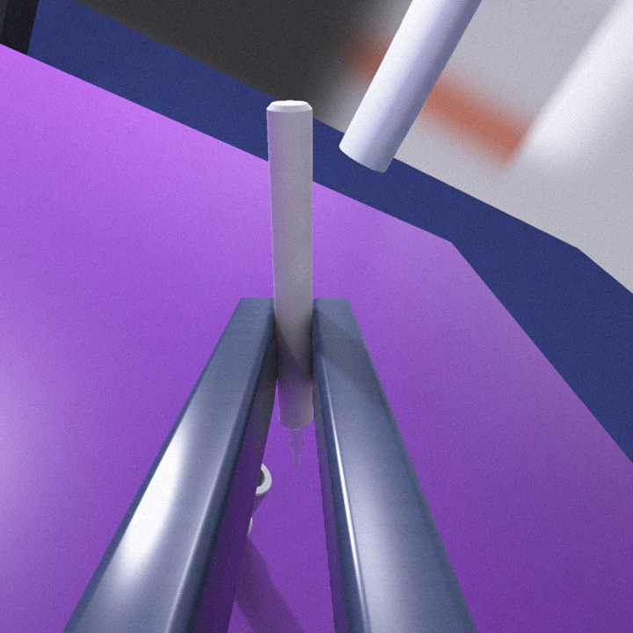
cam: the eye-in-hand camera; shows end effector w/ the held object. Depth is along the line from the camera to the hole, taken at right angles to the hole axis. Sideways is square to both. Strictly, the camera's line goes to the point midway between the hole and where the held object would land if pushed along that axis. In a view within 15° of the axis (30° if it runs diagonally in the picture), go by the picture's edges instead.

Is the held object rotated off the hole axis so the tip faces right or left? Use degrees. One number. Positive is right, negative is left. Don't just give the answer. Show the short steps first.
Tip at (296, 471)
50 mm back along its center line: (293, 310)
If it were straight, that would be at (391, 333)
The difference has a component of 94.2 px left
At about 4.34 px/mm, that's 94.2 / 4.34 = 21.7 mm
Its tail end leans asin(21.7 / 50) = 26° that way, so its tip points right
=> 26
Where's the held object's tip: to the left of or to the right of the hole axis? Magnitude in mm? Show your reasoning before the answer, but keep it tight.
Tip at (296, 471), hole at (251, 474)
Gap along the axis ≈ 7.5 mm
Pushed straight in, it lands at (285, 489)
Its miss has a component of 36.3 px right
Scale that way ≈ 3.62 px/mm
Offset = 36.3 / 3.62 = 10.0 mm
=> 10.0 mm right
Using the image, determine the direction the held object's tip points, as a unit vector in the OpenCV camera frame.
[0.00, 0.88, 0.47]
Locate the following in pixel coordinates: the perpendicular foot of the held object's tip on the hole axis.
(262, 456)
